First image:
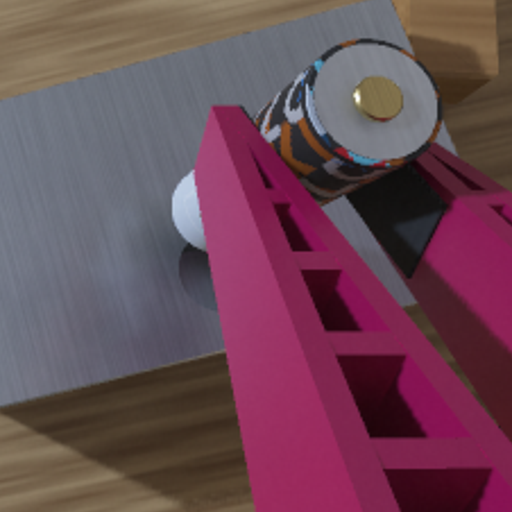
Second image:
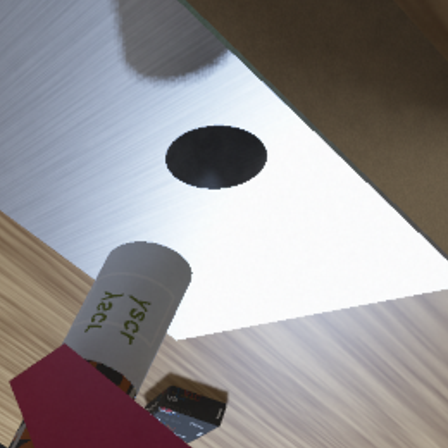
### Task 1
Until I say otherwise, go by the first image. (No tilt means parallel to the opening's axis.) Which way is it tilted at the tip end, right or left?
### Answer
left
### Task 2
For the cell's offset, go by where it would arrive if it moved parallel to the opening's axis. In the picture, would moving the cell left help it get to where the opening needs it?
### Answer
No
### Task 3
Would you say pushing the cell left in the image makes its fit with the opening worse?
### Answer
Yes
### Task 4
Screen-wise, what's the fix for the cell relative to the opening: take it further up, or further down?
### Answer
Take it further down on the screen.
